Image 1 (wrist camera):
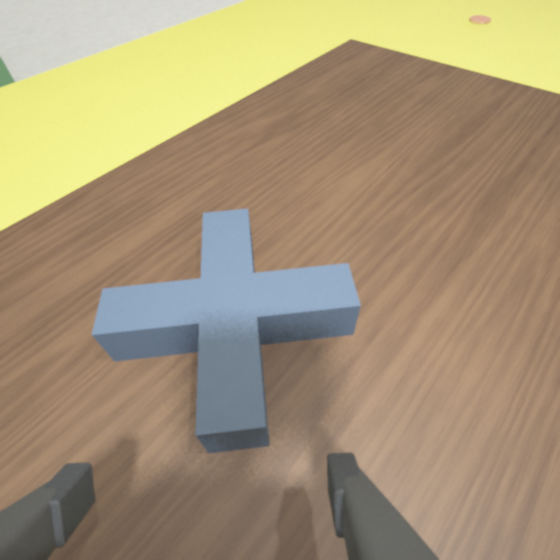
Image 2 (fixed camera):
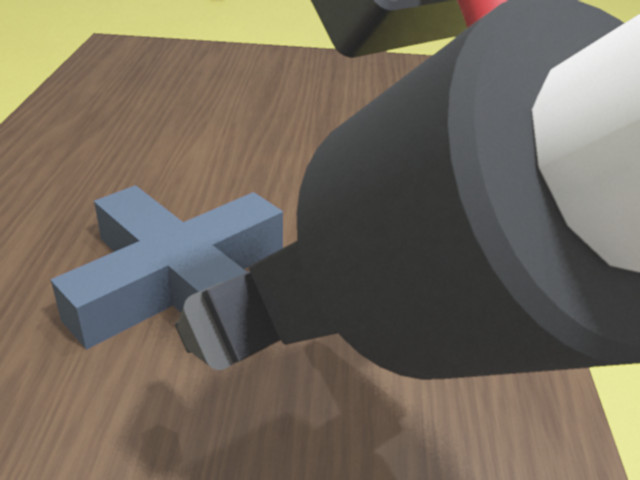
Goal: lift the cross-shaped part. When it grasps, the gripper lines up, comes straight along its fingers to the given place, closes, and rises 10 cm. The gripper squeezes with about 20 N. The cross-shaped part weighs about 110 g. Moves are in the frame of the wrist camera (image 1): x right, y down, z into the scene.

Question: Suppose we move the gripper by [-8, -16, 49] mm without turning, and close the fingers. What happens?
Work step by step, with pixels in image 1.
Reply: Open fingertips: [135, 377] and [292, 371]
Their height above the table: 15 mm
Way in: clear.
The fingers overlap it by 19 mm from their tips.
Width at the pads: 24 mm
Once gripped, the pads press on it head-on.
Weight: about 110 g
Center of mass: [231, 312]
The pads can hold that.
Answer: It's held firmly, and lifts cleanly.

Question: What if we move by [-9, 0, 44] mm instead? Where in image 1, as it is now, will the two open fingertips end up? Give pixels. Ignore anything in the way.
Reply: [126, 421] and [288, 414]
